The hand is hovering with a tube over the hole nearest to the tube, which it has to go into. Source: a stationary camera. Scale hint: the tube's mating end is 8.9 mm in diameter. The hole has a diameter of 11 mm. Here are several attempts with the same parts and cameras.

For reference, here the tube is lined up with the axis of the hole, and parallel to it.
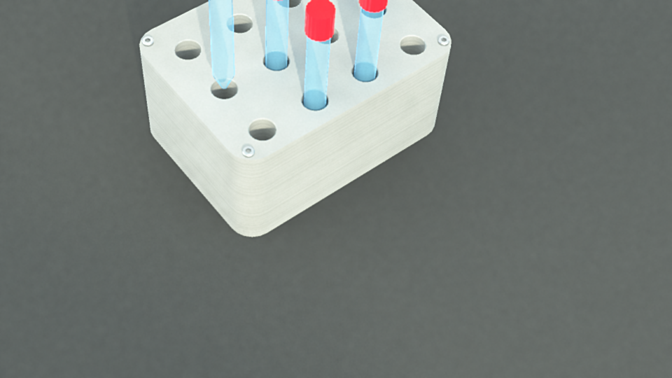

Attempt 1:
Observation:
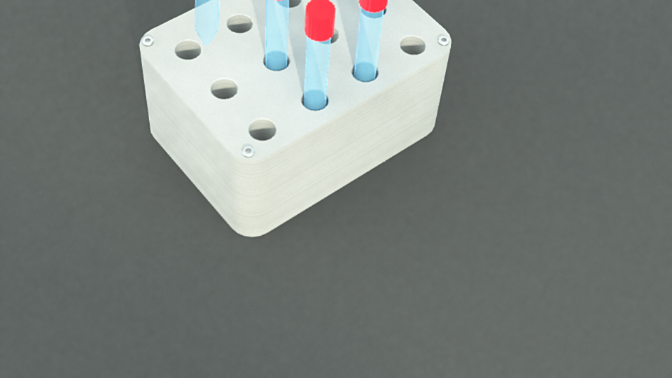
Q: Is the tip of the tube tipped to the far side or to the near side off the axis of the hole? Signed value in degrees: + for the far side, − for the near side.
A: -5
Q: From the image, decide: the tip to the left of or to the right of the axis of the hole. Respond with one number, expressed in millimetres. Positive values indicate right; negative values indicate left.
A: -6
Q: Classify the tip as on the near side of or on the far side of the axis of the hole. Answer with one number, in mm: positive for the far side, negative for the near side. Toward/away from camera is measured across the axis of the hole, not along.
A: -2
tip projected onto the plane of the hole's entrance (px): [209, 92]
